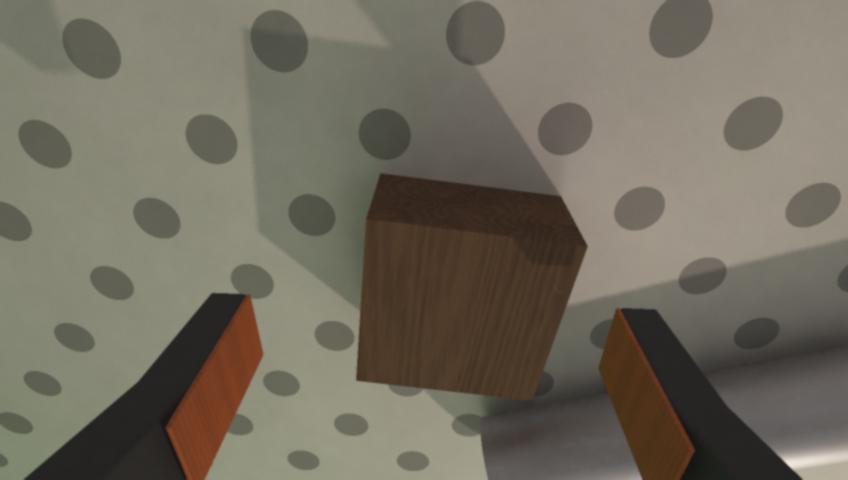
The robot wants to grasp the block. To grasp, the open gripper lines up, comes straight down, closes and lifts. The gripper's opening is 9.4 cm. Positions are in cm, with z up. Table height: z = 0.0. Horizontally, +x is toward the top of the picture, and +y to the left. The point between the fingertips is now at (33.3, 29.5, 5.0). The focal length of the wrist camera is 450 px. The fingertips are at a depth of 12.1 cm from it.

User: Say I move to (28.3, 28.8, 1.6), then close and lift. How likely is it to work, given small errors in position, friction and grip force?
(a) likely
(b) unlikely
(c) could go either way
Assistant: c

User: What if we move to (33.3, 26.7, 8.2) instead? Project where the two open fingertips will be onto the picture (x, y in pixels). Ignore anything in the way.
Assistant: (337, 430) and (794, 450)

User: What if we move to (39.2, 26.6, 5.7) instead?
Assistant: (336, 111) and (844, 126)

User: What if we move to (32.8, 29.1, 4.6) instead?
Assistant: (282, 327) and (615, 340)
